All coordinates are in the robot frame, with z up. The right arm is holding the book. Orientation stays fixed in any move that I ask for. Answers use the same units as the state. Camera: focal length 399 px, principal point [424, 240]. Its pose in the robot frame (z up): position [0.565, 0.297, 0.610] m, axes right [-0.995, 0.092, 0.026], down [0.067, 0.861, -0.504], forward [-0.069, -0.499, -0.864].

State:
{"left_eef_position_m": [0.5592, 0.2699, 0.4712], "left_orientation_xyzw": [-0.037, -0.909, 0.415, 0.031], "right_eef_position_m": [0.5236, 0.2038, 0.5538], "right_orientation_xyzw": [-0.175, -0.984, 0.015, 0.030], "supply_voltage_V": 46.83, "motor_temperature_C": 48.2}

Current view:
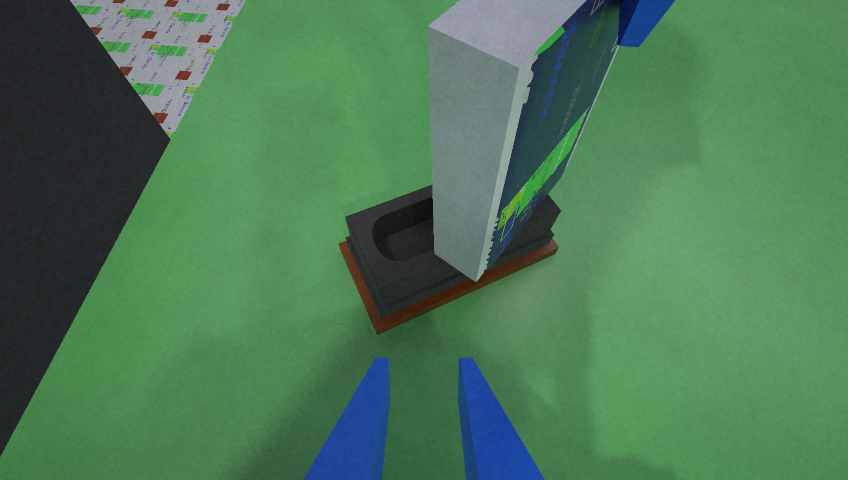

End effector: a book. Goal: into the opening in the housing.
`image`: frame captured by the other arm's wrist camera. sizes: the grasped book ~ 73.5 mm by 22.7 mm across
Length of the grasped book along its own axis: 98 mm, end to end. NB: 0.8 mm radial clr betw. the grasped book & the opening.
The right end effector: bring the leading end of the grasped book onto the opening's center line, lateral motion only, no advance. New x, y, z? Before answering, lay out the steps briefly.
Now at [0.5236, 0.2038, 0.5538]
Move by [0.0216, -0.0009, 0.0000]
x: 0.5236 + 0.0216 = 0.5452
y: 0.2038 - 0.0009 = 0.2029
z: 0.5538 + 0.0000 = 0.5538
Answer: [0.5452, 0.2029, 0.5538]
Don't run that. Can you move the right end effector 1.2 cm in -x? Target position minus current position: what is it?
[-0.0120, 0.0000, 0.0000]
